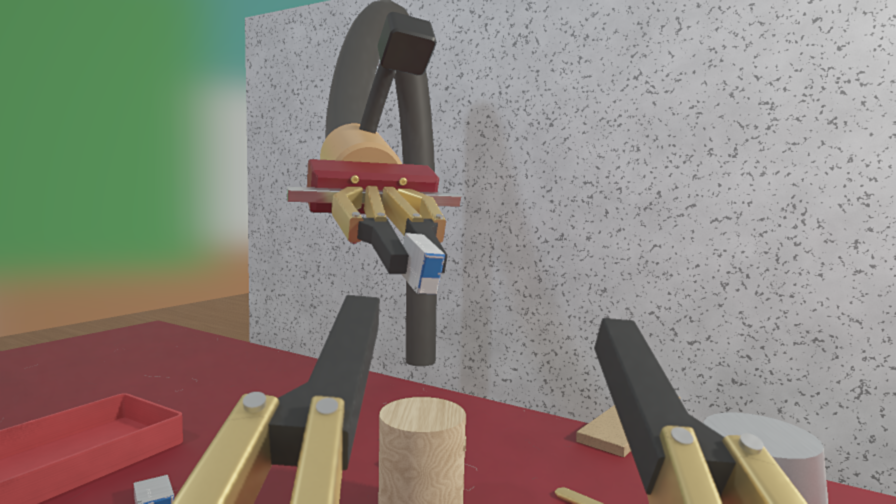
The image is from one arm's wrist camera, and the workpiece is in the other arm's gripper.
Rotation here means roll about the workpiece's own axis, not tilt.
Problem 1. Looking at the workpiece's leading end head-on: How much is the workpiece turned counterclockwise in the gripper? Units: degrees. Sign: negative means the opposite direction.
-5.3
